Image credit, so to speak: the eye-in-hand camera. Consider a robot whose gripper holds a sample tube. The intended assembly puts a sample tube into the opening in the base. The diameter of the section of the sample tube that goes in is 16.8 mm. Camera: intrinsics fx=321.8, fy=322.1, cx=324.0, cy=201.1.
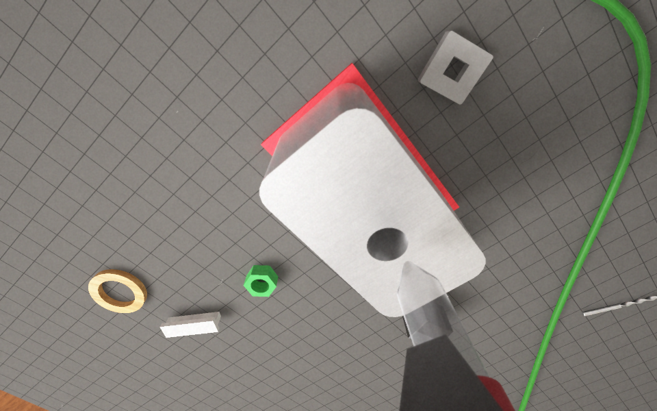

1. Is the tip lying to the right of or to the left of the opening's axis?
right

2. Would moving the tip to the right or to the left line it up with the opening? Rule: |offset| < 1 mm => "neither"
left

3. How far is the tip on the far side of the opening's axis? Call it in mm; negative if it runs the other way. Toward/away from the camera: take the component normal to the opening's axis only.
5

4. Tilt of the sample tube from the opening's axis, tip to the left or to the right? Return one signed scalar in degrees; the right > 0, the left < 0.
-3
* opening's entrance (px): (387, 245)
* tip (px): (408, 264)
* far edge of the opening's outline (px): (392, 260)
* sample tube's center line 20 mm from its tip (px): (423, 301)
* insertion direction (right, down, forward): [0.00, -0.48, 0.87]
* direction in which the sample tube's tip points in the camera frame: [-0.05, -0.48, 0.88]
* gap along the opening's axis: 9 mm
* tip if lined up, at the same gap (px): (391, 258)
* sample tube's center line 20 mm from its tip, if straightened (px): (420, 301)
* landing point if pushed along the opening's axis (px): (403, 250)
